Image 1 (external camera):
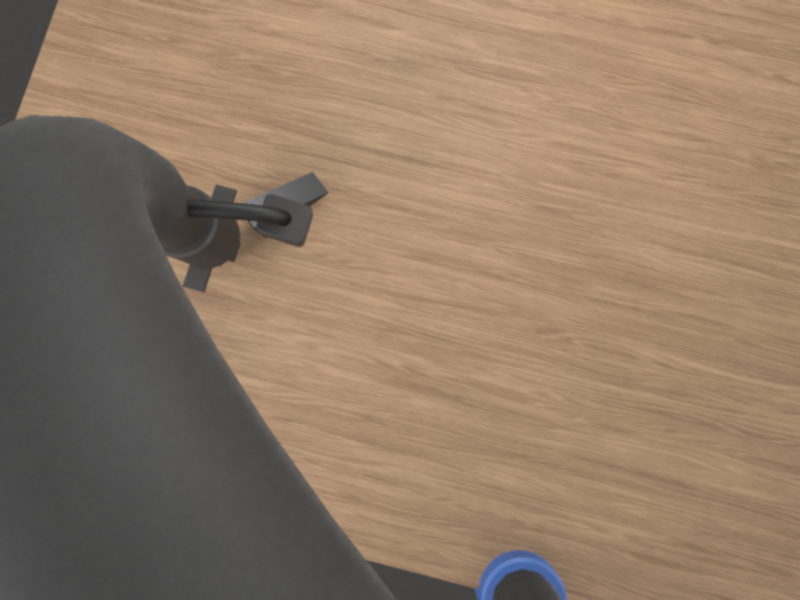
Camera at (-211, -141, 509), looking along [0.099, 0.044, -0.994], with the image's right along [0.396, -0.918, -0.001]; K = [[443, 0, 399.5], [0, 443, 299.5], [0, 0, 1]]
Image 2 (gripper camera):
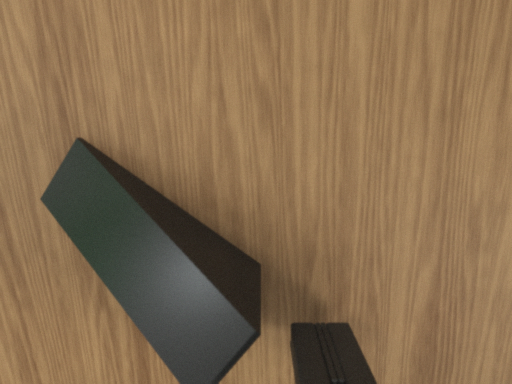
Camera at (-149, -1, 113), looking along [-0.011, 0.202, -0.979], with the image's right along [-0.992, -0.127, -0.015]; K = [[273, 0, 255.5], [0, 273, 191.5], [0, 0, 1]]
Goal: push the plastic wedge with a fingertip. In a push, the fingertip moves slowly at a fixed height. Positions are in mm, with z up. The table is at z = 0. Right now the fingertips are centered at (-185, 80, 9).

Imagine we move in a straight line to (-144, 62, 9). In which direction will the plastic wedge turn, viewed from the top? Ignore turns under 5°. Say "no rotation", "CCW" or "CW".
no rotation

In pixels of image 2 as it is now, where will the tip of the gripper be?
(228, 285)

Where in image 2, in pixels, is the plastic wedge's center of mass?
(169, 264)
